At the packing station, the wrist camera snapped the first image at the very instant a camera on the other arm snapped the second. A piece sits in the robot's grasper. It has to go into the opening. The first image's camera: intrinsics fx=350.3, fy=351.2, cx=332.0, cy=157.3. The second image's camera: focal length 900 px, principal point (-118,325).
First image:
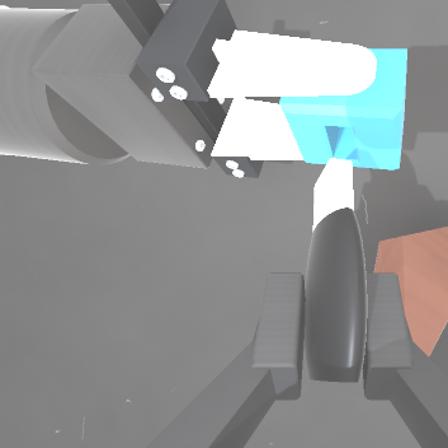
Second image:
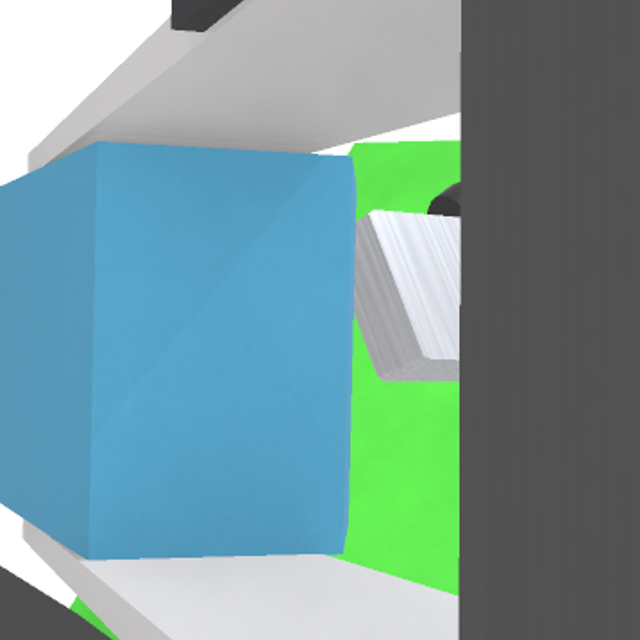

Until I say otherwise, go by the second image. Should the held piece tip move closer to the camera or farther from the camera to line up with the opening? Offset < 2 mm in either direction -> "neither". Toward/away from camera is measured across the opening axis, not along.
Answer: neither
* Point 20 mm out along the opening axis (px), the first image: (332,196)
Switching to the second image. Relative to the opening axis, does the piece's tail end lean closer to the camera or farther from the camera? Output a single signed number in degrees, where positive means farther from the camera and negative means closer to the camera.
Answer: 10
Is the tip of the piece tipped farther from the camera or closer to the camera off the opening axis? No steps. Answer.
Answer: Closer
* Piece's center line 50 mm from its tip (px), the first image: (331,352)
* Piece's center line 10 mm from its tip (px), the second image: (434,297)
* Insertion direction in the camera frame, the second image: [-0.98, -0.02, -0.18]
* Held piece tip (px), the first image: (332,173)
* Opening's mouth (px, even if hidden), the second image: (253,360)
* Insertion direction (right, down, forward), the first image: [0.17, -0.86, 0.48]
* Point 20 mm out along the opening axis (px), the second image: (406,362)
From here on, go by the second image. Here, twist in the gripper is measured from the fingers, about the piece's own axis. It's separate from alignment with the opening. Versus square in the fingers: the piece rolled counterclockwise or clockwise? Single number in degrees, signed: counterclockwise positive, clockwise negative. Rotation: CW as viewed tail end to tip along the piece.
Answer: -17
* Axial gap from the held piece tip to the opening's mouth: 15.5 mm
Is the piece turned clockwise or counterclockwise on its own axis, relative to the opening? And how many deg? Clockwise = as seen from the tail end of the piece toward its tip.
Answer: Clockwise, 25°
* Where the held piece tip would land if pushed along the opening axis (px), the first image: (339,133)
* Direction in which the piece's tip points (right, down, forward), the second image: [-0.94, -0.02, -0.35]
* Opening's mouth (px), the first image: (341,145)
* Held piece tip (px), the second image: (372,294)
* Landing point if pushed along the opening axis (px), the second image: (253,291)
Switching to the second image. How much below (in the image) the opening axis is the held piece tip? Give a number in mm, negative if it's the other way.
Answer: -8.0
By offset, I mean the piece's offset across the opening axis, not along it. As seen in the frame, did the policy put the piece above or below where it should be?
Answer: Above
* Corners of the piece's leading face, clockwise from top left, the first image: (330,157), (351,160), (333,186), (315,184)
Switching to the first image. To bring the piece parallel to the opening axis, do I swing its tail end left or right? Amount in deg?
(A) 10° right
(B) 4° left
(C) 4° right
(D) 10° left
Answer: D
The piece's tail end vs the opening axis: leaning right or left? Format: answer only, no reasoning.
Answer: Right
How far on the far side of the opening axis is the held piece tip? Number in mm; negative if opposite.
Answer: -7.9
